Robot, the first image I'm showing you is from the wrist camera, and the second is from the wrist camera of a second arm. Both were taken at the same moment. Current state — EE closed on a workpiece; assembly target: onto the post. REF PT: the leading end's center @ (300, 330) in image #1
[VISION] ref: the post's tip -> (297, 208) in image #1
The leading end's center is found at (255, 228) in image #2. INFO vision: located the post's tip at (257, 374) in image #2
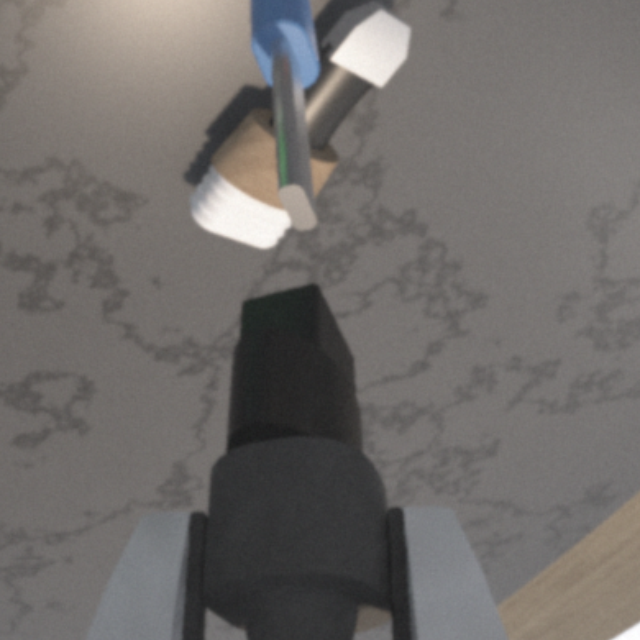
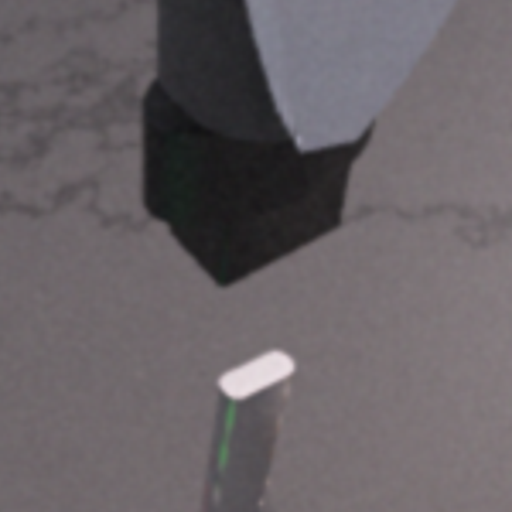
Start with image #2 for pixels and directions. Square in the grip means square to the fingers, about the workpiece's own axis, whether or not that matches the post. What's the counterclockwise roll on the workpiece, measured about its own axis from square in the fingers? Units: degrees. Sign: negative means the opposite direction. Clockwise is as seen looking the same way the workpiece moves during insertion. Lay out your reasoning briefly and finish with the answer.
Across its leading end, its midline runs from (193, 261) to (313, 198)
Square in the fingers, that would run from (182, 245) to (325, 213)
So it's rolled about 17° counterclockwise
=> 17
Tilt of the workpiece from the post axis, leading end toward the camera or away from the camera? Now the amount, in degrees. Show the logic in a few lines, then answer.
If it were straight, the workpiece would be seen about 47° from end-on
It's seen about 42° from end-on
Its rear end leans 47 - 42 = 5° toward the camera, so its leading end points away from the camera
=> away, 5 degrees
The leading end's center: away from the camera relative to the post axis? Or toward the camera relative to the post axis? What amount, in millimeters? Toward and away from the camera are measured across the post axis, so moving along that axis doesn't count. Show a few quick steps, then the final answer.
Image #2: leading end at (255, 228), post at (257, 374)
Image #1: leading end at (300, 330), post at (297, 208)
Let g be the gap along the axis, d the offset away from image #2's camera, and s the offset to the right in image #2
s ≈ -3.2 mm
In image #2 it looks 15.6 mm out along the axis: 0.64 g + 0.77 d + 0.01 s = 15.6
In image #1 it looks -0.9 mm across the axis (right is positive): 0.88 d - 0.48 s = -0.9
Solving: g = 27.8 mm, d = -2.8 mm
=> toward, 2.8 mm
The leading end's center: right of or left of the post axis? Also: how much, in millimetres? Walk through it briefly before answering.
Leading end at (255, 228), post at (257, 374)
Gap along the axis ≈ 27.7 mm
Pushed straight on, it lands at (229, 387)
Its miss has a component of 25.2 px left
Scale that way ≈ 7.85 px/mm
Offset = 25.2 / 7.85 = 3.2 mm
=> left, 3.2 mm
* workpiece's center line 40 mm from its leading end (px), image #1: (300, 625)
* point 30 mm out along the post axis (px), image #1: (310, 361)
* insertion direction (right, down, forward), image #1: [-0.07, -0.85, 0.53]
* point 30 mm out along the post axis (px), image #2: (289, 201)
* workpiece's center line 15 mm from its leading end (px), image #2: (265, 129)
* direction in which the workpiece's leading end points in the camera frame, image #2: [0.01, 0.57, 0.82]
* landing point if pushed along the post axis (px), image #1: (290, 189)
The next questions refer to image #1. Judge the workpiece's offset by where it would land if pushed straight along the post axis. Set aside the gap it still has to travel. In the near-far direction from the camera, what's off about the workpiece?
It's too near the camera.
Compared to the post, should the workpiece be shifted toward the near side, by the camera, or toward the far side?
Toward the far side, 4.2 mm.
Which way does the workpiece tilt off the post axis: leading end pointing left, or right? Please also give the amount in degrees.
right, 3 degrees
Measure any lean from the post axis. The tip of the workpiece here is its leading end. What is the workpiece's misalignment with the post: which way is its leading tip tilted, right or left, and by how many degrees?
Right, 3 degrees
